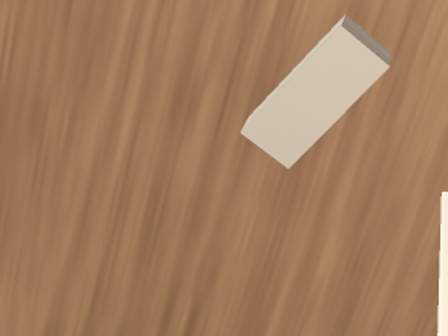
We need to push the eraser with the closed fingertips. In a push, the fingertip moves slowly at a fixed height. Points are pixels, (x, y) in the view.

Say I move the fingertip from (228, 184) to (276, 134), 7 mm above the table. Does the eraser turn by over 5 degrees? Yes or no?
No
